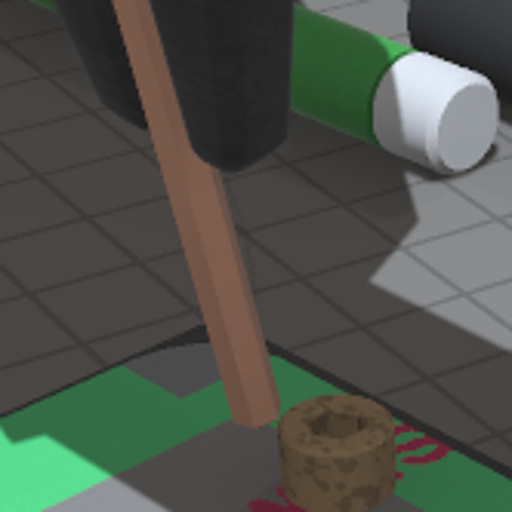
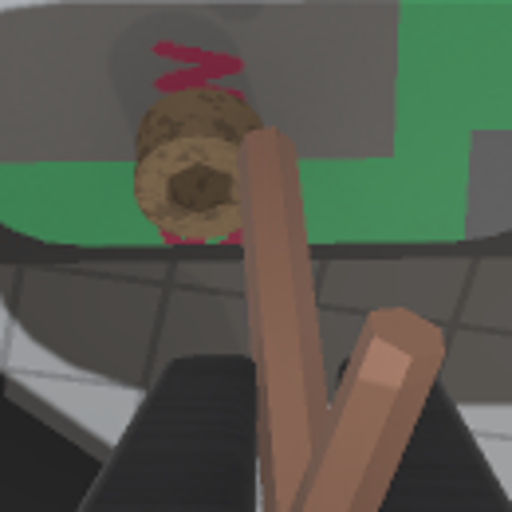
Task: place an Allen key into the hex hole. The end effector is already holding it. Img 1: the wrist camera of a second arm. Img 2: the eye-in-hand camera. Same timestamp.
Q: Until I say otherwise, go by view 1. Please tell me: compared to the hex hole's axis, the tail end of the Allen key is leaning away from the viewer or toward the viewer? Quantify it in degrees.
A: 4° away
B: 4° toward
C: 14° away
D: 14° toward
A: B

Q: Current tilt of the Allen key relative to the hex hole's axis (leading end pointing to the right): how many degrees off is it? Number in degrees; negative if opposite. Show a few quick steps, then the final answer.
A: Leading end at [258, 415]
30 mm back along its center line: [174, 114]
If it were straight, that would be at [231, 96]
The difference has a component of 57.3 px to the left
At about 12.85 px/mm, that's 57.3 / 12.85 = 4.5 mm
Its tail end leans asin(4.5 / 30) = 9° that way, so its leading end points to the right
=> 9

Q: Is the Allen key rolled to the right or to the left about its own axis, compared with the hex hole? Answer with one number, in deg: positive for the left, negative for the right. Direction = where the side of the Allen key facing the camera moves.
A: 19
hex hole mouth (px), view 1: [335, 421]
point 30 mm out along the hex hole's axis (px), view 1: [316, 104]
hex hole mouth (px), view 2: [199, 192]
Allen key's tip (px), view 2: [265, 149]
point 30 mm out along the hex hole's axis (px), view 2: [193, 491]
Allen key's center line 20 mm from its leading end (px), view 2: [280, 298]
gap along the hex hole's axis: 0.5 mm
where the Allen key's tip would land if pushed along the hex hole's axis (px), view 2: [265, 145]
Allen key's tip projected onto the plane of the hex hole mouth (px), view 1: [258, 419]

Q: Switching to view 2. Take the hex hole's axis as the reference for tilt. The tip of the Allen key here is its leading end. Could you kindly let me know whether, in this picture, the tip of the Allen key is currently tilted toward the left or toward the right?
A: The tip is tilted toward the left.
